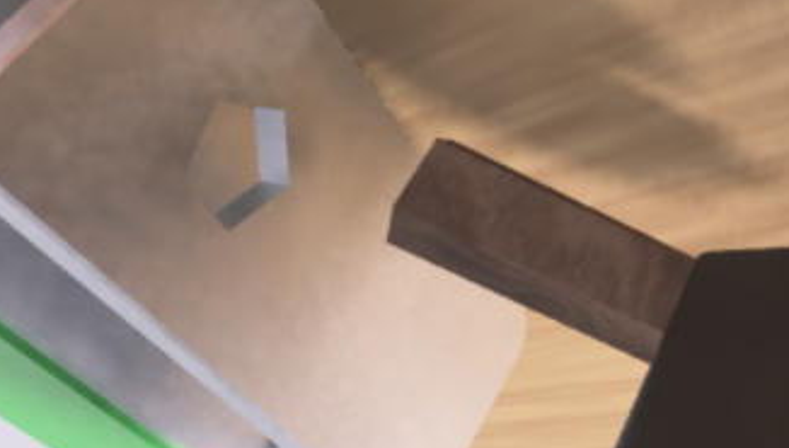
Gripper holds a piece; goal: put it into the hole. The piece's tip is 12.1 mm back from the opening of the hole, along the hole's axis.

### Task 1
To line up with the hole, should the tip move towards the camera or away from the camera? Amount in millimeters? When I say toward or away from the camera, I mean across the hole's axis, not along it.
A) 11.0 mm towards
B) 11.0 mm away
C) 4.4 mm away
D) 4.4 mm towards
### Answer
A
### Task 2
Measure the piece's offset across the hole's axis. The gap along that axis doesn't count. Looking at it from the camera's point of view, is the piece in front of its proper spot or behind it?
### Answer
behind
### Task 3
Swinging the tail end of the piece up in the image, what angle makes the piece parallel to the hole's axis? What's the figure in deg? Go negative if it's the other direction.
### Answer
16.7
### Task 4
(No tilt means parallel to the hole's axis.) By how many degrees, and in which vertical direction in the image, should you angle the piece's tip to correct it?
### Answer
16.7° down
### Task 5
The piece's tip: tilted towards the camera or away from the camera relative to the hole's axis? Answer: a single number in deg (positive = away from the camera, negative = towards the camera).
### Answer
-26.3
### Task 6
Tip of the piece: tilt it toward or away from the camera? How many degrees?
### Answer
Away, 26.3°
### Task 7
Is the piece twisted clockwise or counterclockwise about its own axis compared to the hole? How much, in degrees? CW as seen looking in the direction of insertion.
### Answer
clockwise, 4.3°
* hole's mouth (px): (241, 162)
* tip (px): (418, 184)
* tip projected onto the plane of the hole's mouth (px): (323, 169)
